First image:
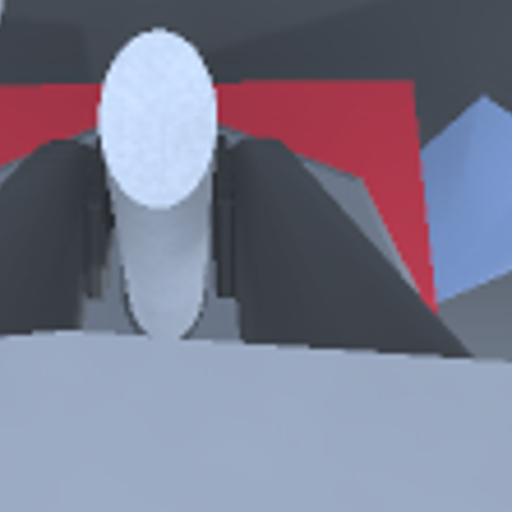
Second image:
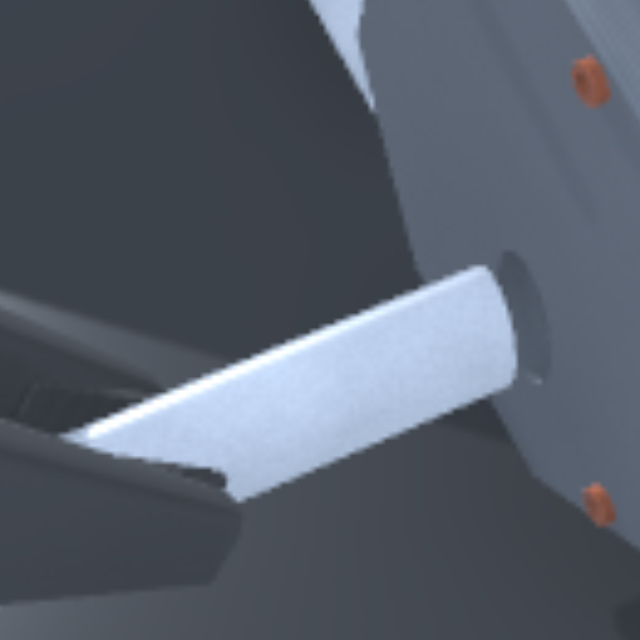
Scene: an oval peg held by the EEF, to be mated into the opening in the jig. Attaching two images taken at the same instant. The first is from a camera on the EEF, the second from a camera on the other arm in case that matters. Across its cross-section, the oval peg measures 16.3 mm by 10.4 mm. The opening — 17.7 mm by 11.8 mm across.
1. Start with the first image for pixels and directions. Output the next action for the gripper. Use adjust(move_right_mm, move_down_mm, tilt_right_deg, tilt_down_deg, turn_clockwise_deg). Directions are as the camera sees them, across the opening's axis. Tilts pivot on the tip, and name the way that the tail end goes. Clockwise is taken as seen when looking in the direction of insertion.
adjust(-0.3, -0.3, 0, 0, 0)
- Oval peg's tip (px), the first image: (166, 278)
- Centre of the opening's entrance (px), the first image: (163, 282)
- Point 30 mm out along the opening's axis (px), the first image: (160, 225)
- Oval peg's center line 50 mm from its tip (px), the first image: (160, 166)
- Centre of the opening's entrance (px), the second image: (524, 318)
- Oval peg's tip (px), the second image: (492, 326)
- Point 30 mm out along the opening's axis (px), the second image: (279, 420)
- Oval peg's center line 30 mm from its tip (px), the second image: (246, 430)
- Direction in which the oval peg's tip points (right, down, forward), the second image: [0.83, -0.37, 0.42]
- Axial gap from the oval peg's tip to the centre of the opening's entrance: 3.8 mm
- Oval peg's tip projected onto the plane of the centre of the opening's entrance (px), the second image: (522, 314)
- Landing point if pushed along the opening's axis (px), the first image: (166, 284)
